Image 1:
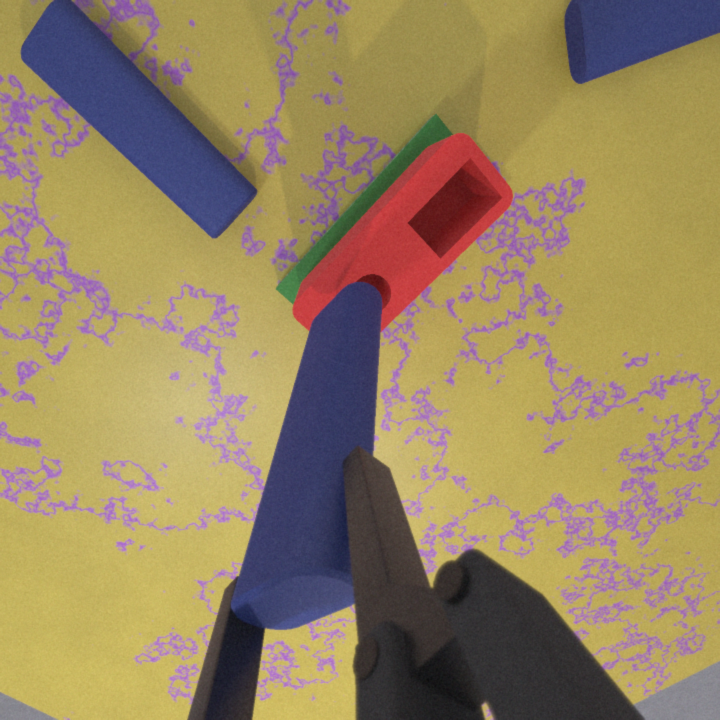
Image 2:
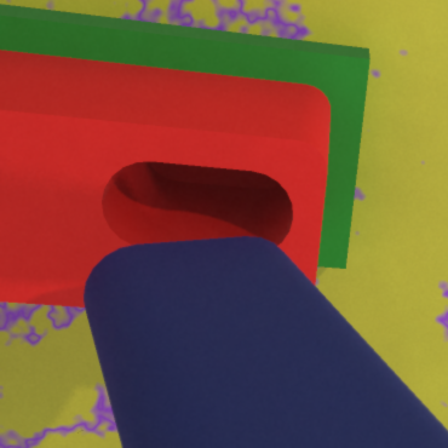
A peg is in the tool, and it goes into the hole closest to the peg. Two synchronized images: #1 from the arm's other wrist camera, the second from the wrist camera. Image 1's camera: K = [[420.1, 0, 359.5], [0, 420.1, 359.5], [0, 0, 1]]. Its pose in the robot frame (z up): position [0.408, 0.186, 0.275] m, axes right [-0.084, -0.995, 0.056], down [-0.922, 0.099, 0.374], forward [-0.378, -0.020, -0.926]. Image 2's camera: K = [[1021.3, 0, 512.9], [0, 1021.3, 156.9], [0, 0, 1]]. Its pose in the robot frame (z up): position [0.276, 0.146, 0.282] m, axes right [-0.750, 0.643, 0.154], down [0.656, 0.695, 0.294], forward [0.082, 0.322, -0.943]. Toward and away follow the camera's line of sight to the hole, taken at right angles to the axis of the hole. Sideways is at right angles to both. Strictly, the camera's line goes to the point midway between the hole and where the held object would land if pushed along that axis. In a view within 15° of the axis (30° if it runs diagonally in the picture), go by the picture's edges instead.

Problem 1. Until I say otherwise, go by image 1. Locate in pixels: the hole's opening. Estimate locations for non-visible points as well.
[357, 307]

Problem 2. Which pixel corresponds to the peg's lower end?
[345, 314]

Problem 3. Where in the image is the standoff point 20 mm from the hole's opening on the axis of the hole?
[359, 319]

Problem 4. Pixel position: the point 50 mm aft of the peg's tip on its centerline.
[332, 389]

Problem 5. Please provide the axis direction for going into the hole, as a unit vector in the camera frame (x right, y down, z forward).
[-0.06, -0.37, 0.93]

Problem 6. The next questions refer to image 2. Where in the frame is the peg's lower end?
[191, 286]

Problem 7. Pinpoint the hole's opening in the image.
[199, 209]

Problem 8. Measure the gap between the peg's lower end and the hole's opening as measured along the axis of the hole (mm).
23.6 mm

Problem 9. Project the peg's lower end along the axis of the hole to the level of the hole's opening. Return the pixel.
[207, 241]

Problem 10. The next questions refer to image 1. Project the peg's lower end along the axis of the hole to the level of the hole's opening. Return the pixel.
[344, 301]

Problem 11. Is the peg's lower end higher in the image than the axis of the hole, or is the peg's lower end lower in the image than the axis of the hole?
Higher

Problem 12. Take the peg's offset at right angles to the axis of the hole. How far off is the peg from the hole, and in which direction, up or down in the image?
3.4 mm up

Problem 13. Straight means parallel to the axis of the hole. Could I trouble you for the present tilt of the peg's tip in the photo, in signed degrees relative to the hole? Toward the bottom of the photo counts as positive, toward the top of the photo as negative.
-17.0°

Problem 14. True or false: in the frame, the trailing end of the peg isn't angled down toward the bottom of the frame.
False

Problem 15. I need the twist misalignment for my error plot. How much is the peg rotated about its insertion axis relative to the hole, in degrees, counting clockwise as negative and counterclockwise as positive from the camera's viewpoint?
3.8°

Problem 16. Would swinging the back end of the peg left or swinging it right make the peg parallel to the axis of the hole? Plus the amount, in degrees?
Right, 7.2°

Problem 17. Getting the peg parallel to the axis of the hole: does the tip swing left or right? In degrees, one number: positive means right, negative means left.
-7.2
